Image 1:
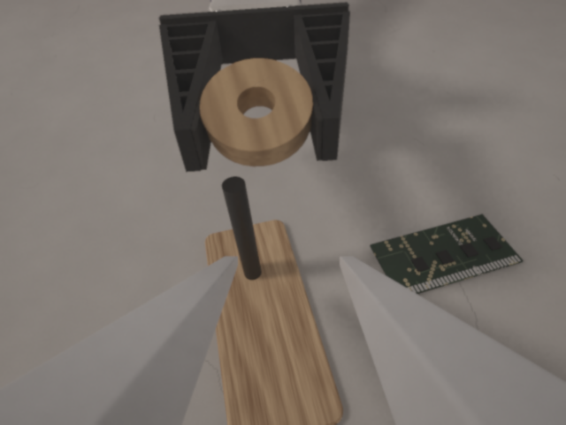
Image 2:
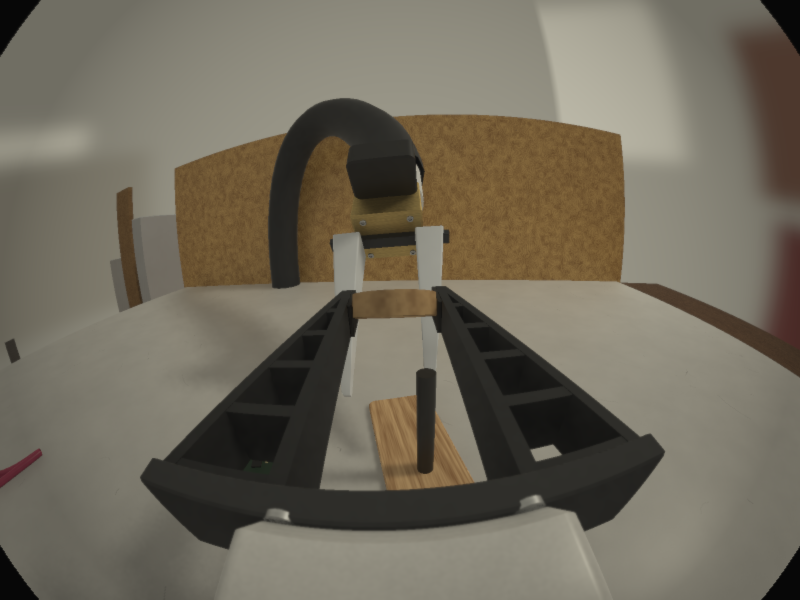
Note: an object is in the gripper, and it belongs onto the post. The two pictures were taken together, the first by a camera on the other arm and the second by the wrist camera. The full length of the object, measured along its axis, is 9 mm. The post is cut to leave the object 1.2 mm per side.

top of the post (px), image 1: (233, 184)
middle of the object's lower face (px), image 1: (259, 121)
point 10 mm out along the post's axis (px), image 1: (229, 164)
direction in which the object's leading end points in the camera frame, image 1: [0.02, 0.36, 0.93]
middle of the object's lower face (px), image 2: (395, 317)
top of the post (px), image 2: (426, 373)
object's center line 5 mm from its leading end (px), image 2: (394, 304)
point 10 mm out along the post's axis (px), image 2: (426, 352)
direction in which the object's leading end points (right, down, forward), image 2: [0.03, 1.00, -0.08]
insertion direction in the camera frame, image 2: [0.04, 0.96, 0.27]
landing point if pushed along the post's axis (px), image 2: (397, 374)
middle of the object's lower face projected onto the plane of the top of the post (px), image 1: (266, 181)
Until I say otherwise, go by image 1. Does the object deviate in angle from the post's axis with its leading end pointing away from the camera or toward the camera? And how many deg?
away, 20 degrees
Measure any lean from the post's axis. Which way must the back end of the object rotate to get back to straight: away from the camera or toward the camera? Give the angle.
Away from the camera, 20°
